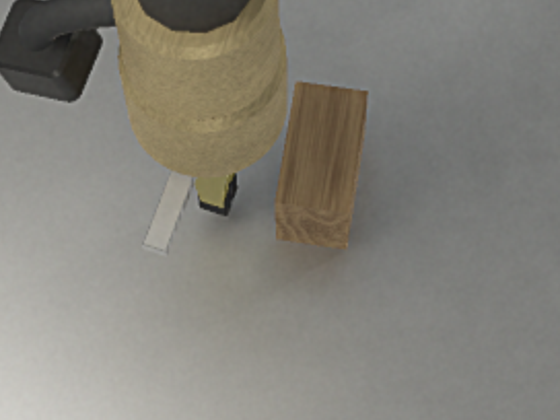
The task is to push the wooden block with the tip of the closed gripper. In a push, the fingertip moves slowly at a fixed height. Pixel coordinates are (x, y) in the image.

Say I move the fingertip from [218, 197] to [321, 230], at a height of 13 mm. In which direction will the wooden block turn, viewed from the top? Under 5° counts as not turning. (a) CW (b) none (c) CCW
c
